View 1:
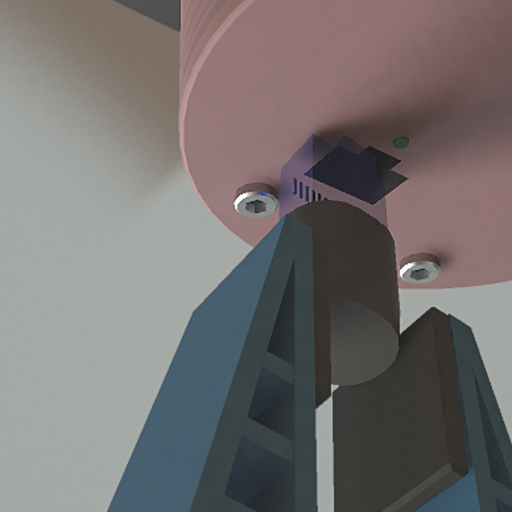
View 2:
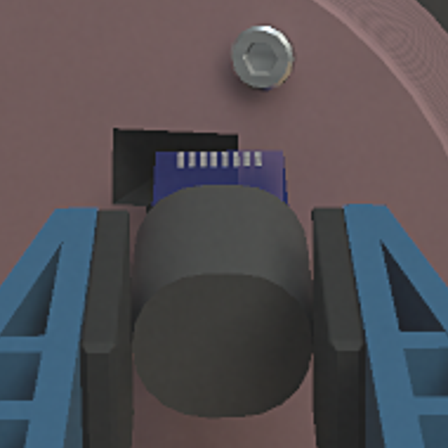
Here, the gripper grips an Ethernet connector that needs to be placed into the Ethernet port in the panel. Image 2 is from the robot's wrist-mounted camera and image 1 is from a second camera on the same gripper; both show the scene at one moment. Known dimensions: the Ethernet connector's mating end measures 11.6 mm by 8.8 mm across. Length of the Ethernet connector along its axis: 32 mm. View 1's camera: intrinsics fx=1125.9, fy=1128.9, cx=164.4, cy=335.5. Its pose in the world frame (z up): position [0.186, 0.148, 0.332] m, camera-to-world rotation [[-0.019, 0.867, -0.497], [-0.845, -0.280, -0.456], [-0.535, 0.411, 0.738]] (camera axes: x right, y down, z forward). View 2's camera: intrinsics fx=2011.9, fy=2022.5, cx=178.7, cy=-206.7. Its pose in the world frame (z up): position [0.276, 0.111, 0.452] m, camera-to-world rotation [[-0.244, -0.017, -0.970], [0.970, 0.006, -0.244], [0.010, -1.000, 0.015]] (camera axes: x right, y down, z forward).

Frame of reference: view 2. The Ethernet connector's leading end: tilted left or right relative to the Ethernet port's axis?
left

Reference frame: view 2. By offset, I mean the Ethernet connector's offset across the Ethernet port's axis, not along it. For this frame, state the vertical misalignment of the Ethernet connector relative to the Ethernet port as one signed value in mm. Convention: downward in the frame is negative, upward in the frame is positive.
-1 mm

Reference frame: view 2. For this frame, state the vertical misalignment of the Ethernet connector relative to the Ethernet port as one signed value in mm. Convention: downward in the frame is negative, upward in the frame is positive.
-1 mm

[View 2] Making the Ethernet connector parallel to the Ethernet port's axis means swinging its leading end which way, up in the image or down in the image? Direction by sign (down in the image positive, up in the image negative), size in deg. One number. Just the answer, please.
+12

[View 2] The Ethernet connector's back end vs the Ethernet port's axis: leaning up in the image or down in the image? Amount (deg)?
down, 12°

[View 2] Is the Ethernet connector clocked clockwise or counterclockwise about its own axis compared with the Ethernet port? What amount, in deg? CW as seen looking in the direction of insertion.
0°

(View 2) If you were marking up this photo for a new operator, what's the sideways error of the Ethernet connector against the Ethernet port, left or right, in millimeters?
Right, 5 mm

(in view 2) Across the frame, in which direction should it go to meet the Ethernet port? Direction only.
left
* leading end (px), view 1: (332,173)
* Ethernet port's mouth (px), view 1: (356,176)
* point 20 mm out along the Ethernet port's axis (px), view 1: (366,305)
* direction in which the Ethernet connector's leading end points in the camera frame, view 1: [0.10, -0.68, 0.73]
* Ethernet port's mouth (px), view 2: (174,169)
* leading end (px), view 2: (219,184)
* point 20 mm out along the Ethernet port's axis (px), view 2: (116,208)
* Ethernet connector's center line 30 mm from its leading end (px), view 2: (222,334)
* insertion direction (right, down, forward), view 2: [0.24, 0.02, 0.97]
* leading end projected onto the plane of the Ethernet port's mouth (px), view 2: (224,180)
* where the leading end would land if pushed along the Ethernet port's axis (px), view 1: (331,160)
